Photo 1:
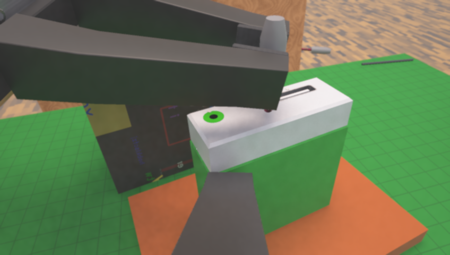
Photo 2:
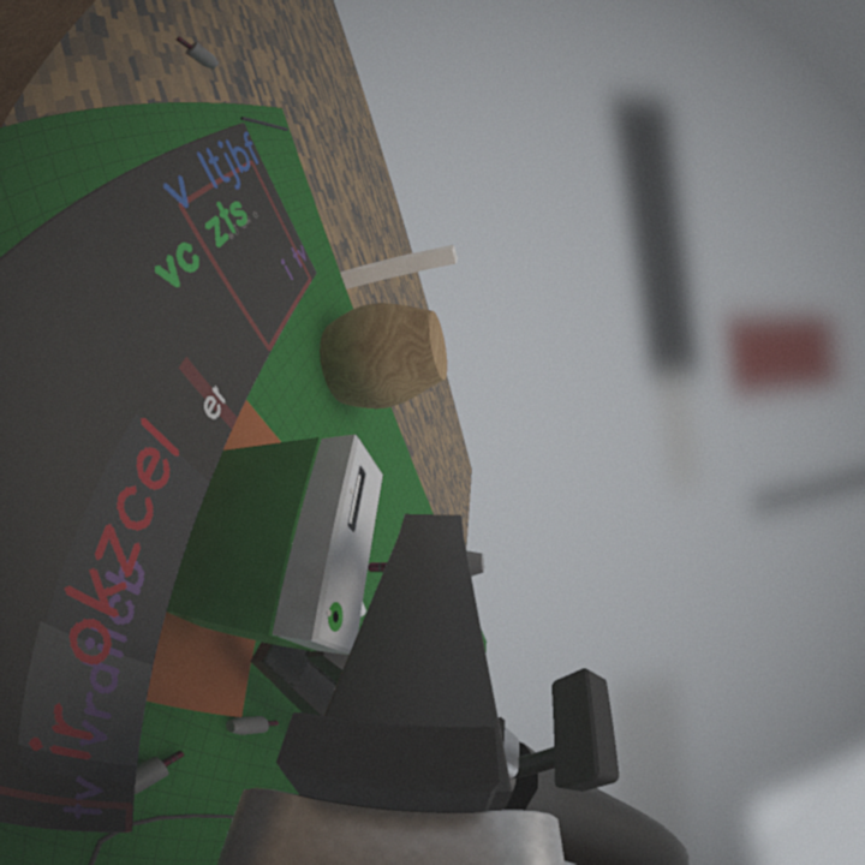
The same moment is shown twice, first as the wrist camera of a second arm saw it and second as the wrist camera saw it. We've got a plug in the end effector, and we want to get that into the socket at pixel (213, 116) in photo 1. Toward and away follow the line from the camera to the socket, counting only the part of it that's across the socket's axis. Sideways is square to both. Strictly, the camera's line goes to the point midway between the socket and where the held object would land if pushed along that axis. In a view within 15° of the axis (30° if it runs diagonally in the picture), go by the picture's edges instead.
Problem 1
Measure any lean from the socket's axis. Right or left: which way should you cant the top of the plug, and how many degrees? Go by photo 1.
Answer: Left, 1.7 degrees
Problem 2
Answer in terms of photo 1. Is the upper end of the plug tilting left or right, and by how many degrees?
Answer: Right, 1.7 degrees
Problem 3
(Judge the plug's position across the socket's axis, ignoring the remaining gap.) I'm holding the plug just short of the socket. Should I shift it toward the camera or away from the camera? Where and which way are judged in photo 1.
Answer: I should shift it away from the camera.
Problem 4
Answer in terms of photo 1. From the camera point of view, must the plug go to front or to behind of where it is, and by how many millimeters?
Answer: To behind, 1 mm
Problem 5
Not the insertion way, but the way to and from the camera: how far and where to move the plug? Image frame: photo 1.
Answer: 1 mm farther from the camera
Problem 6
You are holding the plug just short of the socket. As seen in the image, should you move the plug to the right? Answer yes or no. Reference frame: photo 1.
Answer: No
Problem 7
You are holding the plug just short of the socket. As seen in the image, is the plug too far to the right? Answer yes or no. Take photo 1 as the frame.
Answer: Yes
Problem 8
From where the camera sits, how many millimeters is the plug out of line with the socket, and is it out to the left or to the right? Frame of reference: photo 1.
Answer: 24 mm, to the right
